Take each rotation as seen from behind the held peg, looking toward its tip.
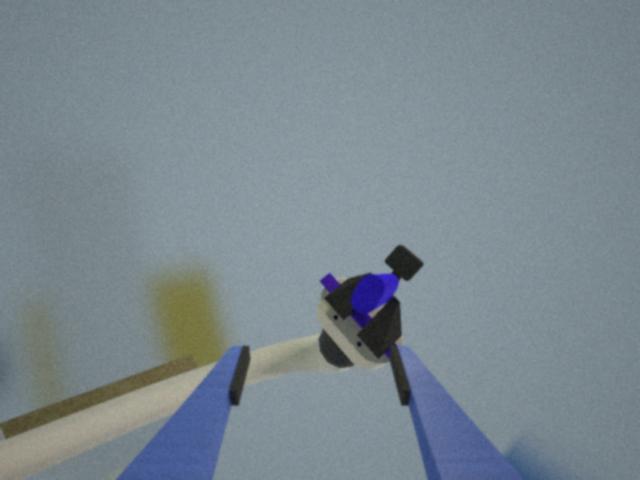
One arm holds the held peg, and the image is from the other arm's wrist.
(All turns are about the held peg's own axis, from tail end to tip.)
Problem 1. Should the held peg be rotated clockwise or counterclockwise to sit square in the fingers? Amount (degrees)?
Counterclockwise, 14°
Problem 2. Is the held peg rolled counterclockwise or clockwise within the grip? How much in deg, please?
Clockwise, 14°
